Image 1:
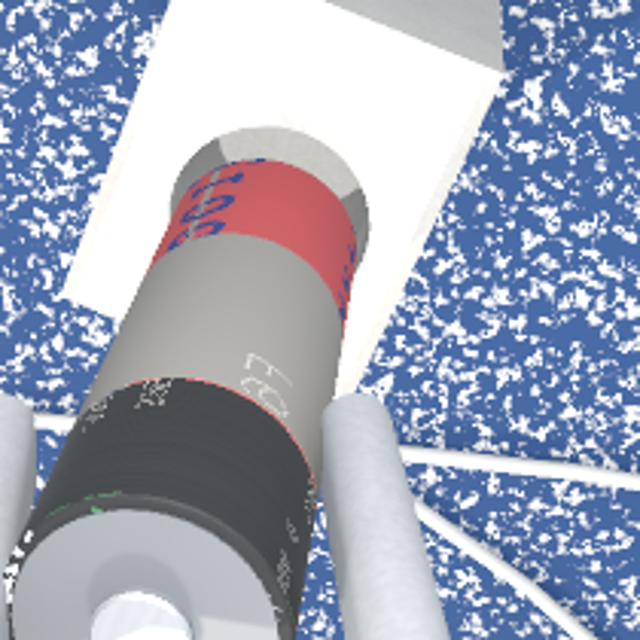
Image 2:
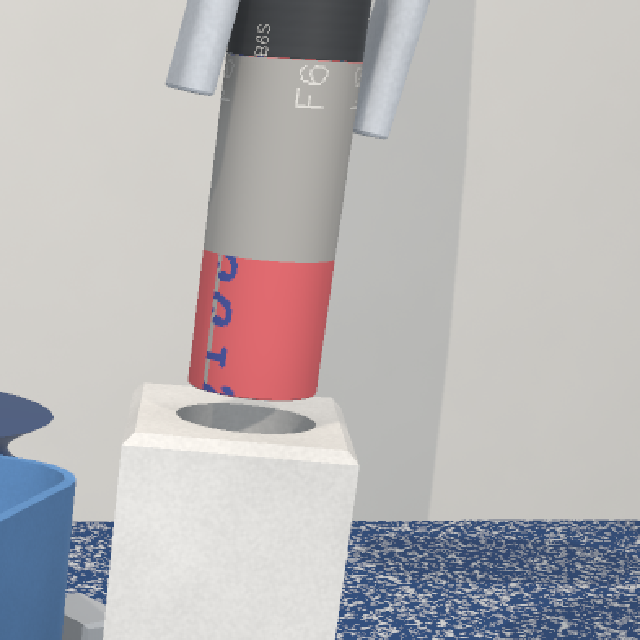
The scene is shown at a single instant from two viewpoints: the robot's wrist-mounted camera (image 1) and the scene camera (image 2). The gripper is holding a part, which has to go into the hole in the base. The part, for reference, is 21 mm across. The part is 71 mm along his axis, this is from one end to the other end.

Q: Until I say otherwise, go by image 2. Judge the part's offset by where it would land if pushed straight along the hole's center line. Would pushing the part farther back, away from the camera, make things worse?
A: No
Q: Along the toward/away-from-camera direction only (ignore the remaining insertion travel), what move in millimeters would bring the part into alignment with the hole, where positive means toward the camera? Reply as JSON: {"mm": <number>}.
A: {"mm": -0.9}
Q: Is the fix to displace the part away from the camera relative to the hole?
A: Yes
